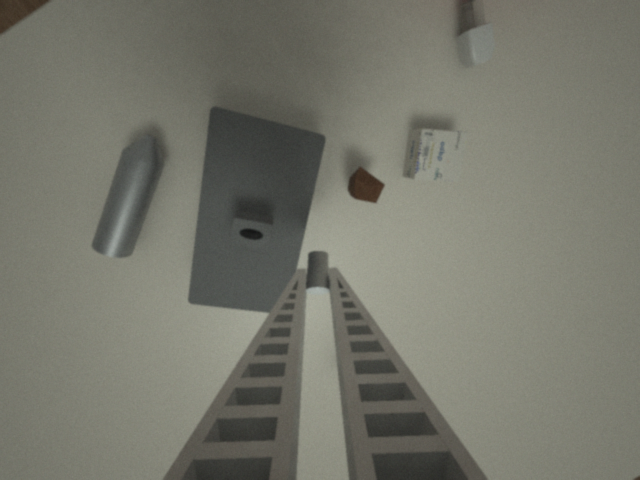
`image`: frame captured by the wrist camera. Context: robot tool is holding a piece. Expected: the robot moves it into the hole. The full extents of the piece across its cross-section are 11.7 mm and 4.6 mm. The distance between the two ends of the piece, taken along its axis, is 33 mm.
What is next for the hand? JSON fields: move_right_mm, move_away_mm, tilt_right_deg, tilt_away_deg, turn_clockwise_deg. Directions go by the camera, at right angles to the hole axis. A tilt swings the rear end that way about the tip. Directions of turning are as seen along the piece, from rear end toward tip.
{"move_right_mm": -36.1, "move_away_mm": -16.1, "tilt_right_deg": 10, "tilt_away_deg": -11, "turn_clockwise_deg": 14}

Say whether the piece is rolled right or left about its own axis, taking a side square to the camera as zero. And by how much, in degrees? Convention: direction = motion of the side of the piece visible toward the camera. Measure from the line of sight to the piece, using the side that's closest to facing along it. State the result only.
left, 0.9°

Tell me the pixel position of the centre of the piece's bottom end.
(318, 254)

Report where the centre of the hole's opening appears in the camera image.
(251, 234)

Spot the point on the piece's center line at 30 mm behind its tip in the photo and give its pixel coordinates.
(317, 287)

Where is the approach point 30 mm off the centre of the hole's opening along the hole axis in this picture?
(247, 252)

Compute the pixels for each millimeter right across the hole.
1.8

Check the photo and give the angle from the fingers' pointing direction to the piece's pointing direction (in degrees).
13.9°

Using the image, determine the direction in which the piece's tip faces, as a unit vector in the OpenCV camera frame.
[0.00, -0.50, 0.87]

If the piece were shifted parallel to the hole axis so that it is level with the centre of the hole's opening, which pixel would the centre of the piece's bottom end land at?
(316, 251)
